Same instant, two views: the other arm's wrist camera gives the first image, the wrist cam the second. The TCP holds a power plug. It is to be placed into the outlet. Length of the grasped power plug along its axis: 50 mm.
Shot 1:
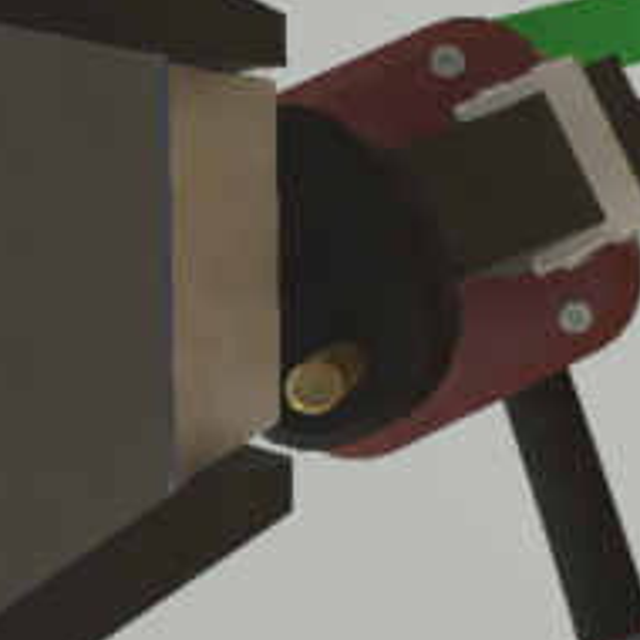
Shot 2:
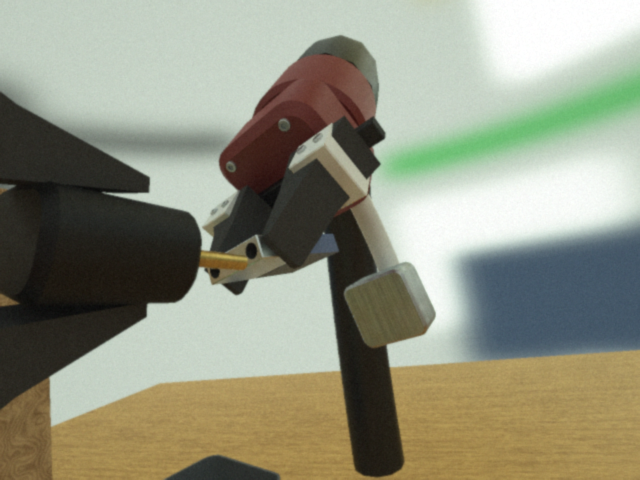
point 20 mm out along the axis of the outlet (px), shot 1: (305, 234)
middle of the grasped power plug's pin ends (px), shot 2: (221, 259)
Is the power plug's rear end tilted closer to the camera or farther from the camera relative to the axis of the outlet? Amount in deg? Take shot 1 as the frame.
farther, 8.3 degrees
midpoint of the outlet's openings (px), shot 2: (232, 261)
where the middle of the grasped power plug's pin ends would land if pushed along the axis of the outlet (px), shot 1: (229, 296)
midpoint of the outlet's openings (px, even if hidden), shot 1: (225, 251)
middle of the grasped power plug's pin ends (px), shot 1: (260, 287)
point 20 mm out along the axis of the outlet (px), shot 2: (175, 266)
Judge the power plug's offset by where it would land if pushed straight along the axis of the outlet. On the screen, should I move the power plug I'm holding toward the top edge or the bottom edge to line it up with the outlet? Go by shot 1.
top
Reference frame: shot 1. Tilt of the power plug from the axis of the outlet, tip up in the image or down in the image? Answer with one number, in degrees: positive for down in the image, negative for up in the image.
-1.3
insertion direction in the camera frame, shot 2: [0.58, -0.01, 0.82]
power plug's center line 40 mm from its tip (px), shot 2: (68, 244)
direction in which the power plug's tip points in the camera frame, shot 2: [0.57, 0.14, 0.81]
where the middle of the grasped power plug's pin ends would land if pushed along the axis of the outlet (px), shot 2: (239, 258)
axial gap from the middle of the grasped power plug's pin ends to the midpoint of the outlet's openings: 6.8 mm
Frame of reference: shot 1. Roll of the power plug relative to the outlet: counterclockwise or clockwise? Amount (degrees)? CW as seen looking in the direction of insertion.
clockwise, 25.5 degrees
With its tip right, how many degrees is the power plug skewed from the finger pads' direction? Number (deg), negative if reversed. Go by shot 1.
8.4
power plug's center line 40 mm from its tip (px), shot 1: (329, 270)
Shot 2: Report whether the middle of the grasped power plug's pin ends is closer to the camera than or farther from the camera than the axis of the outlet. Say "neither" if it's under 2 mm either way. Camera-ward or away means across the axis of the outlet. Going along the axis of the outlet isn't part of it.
closer
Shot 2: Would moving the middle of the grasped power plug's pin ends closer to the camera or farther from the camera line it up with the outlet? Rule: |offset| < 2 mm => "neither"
farther
